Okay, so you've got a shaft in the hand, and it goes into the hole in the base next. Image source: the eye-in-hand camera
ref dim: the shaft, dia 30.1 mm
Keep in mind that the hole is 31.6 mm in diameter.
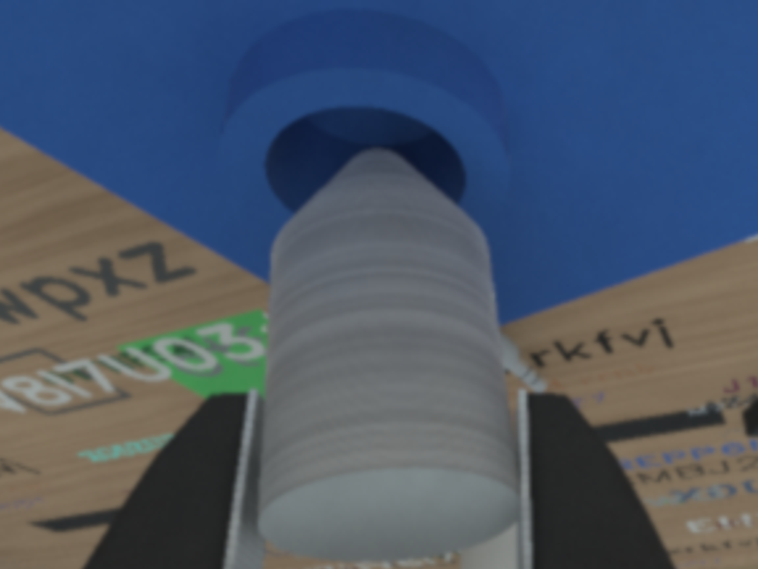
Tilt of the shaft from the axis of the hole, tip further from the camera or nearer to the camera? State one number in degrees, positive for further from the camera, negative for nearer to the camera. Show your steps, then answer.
Tip at (377, 170)
50 mm back along its center line: (391, 475)
If it were straight, that would be at (358, 486)
The difference has a component of 9.9 px nearer to the camera
At about 2.73 px/mm, that's 9.9 / 2.73 = 3.6 mm
Its back end leans asin(3.6 / 50) = 4° that way, so its tip points further from the camera
Final answer: 4
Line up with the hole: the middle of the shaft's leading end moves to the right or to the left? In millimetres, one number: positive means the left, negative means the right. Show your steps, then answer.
Tip at (377, 170), hole at (366, 179)
Gap along the axis ≈ 2.1 mm
Pushed straight in, it lands at (378, 159)
Its miss has a component of 10.4 px to the right
Scale that way ≈ 6.46 px/mm
Offset = 10.4 / 6.46 = 1.6 mm
Final answer: 1.6
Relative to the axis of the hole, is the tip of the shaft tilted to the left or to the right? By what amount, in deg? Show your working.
Tip at (377, 170)
50 mm back along its center line: (391, 475)
If it were straight, that would be at (358, 486)
The difference has a component of 30.7 px to the right
At about 8.34 px/mm, that's 30.7 / 8.34 = 3.7 mm
Its back end leans asin(3.7 / 50) = 4° that way, so its tip points to the left
Final answer: left, 4°
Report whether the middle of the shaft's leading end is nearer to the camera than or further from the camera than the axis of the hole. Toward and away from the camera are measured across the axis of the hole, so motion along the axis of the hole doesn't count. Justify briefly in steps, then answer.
Tip at (377, 170), hole at (366, 179)
Gap along the axis ≈ 2.1 mm
Pushed straight in, it lands at (378, 159)
Its miss has a component of 20.7 px nearer to the camera
Scale that way ≈ 4.26 px/mm
Offset = 20.7 / 4.26 = 4.9 mm
Final answer: nearer
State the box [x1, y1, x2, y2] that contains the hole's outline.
[265, 106, 465, 238]
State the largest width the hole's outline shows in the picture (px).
202 px
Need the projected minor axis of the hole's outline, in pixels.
130 px
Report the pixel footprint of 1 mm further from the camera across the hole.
4.1
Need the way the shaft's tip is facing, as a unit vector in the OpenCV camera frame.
[-0.10, -0.84, 0.53]
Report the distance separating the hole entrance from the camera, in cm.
13.0 cm
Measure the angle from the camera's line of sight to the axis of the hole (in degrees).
50°
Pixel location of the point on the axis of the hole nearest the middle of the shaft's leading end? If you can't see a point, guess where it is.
(366, 189)
